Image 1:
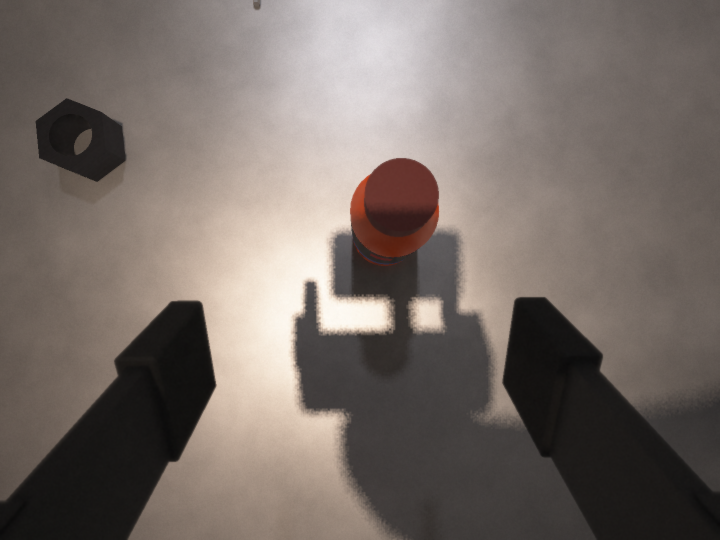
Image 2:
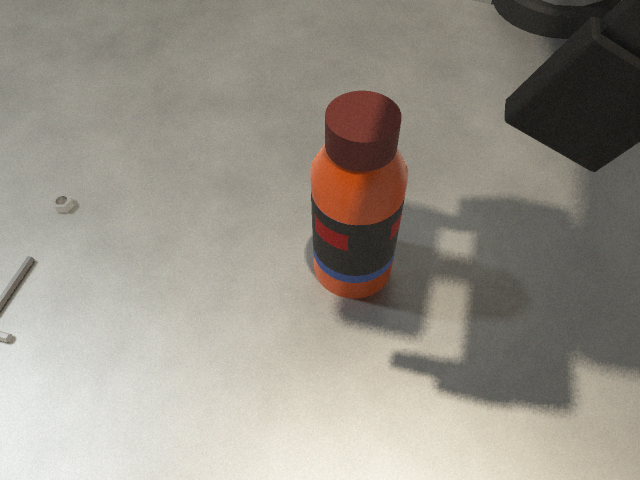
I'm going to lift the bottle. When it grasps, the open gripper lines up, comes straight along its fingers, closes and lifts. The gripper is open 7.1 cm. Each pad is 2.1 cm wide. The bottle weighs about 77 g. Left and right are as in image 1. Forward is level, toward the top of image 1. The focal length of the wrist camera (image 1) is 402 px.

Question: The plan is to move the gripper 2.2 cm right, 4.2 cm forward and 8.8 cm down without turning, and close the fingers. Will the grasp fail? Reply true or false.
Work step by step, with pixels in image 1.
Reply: Open fingertips: (330, 229) and (483, 228)
Their height above the table: 6.4 cm
Way in: clear.
The fingers overlap it by 3.6 cm from their tips.
Width at the pads: 3.9 cm
Once gripped, the pads press on it head-on.
Weight: about 77 g
Center of mass: (390, 221)
The pads can hold that.
Answer: false

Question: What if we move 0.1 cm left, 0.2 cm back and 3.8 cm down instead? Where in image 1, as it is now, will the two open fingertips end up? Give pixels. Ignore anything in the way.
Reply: (248, 336) and (461, 334)

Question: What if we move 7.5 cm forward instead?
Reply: (217, 42) and (500, 40)

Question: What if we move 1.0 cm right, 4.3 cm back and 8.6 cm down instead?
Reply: (302, 417) and (461, 415)

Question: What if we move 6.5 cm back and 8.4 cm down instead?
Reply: (277, 469) and (439, 467)

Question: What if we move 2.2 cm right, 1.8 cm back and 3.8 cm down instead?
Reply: (318, 386) and (533, 384)

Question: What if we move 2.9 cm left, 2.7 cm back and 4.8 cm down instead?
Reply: (178, 404) and (378, 402)
